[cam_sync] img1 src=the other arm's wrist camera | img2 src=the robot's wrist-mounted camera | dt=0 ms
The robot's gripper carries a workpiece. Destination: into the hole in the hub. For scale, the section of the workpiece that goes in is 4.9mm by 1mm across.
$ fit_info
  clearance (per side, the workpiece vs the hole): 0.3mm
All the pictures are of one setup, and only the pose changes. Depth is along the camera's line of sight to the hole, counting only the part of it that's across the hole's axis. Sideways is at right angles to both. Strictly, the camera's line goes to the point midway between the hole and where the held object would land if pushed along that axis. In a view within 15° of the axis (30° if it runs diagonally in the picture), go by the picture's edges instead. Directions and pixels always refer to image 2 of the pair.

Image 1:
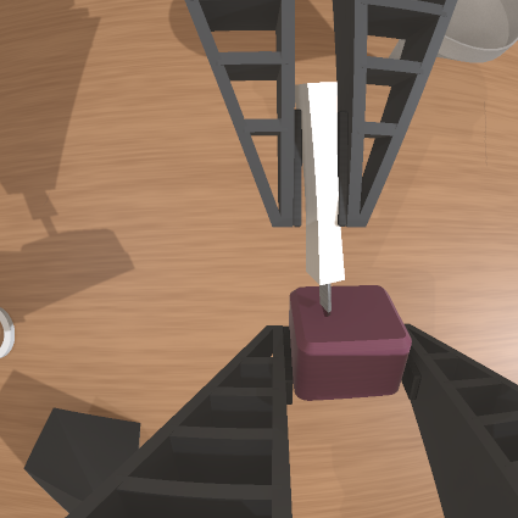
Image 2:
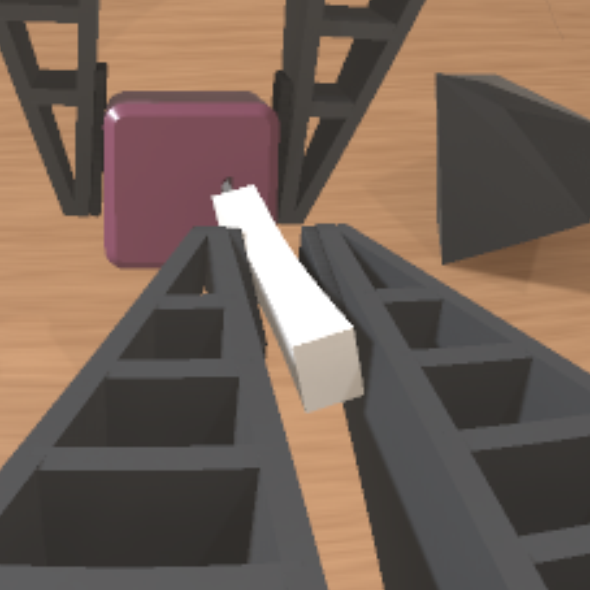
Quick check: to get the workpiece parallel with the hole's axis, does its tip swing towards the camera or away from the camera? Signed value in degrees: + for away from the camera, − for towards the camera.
7

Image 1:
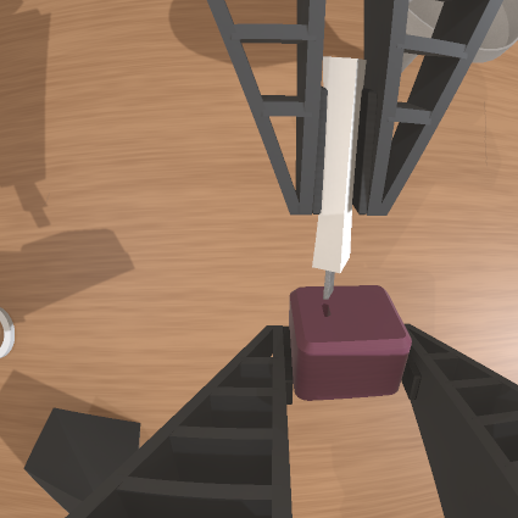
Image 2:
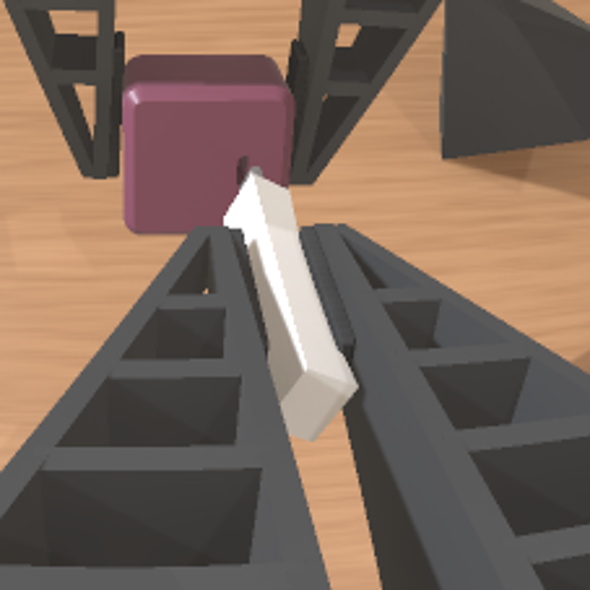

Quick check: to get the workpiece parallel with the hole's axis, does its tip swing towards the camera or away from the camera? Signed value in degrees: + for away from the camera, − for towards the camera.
0

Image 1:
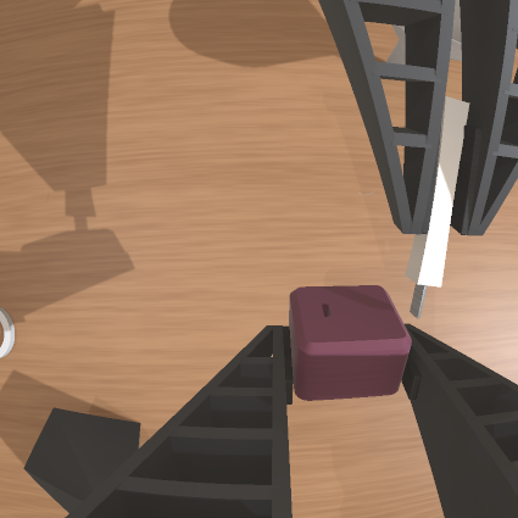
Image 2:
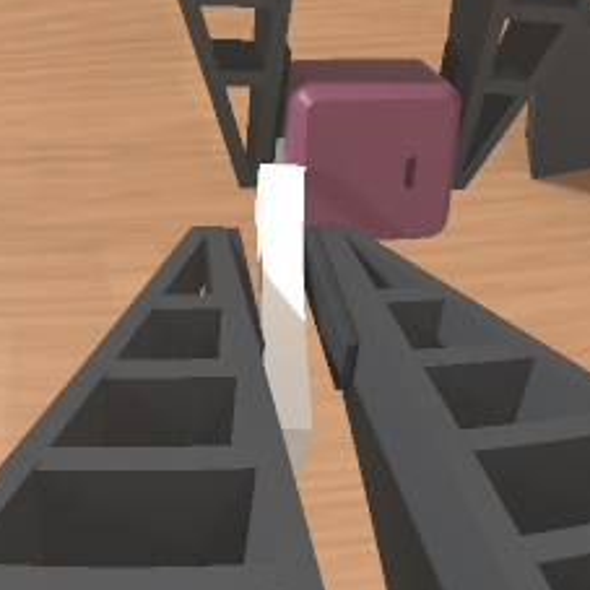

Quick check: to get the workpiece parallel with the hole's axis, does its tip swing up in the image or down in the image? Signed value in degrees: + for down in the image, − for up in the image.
17

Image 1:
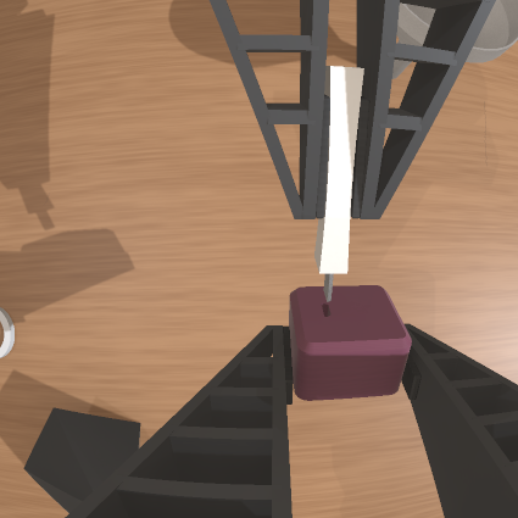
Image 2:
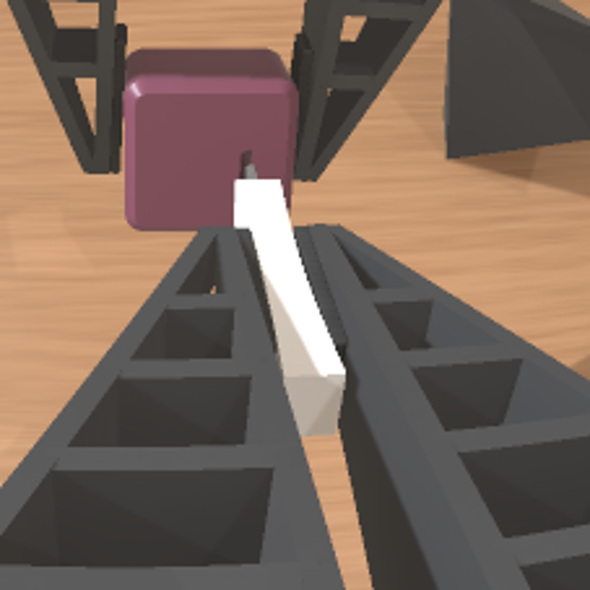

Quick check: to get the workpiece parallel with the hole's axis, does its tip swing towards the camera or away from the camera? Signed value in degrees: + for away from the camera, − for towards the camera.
0

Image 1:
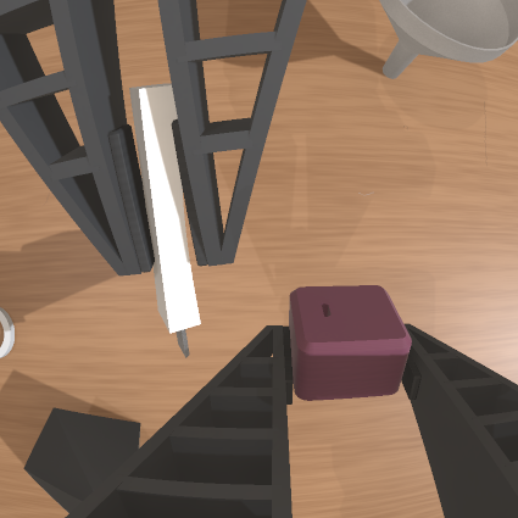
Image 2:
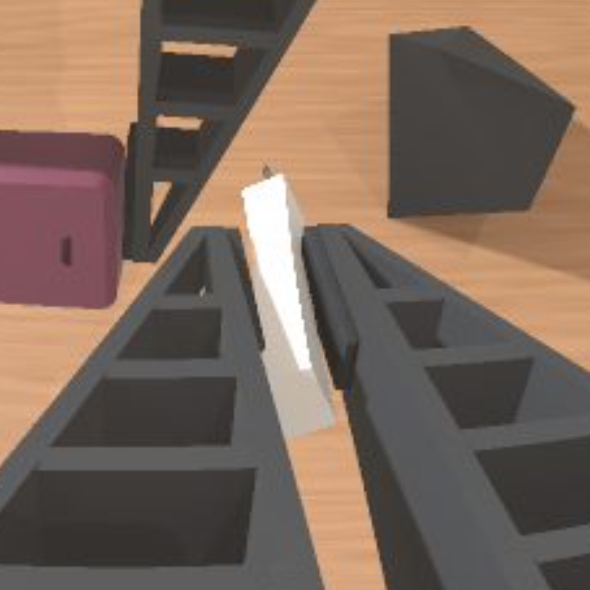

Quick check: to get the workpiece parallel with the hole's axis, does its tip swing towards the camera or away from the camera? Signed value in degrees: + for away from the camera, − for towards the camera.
0

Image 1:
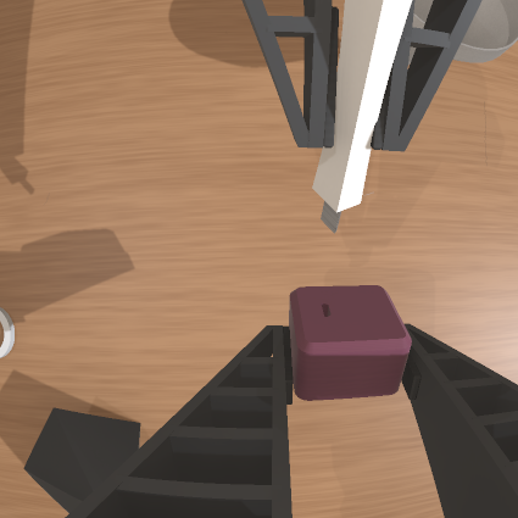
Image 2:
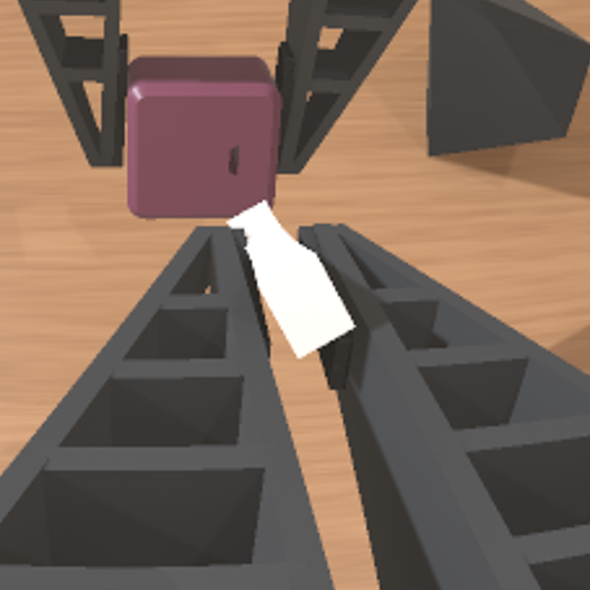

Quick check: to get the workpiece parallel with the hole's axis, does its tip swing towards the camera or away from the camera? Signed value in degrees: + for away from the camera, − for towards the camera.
-21
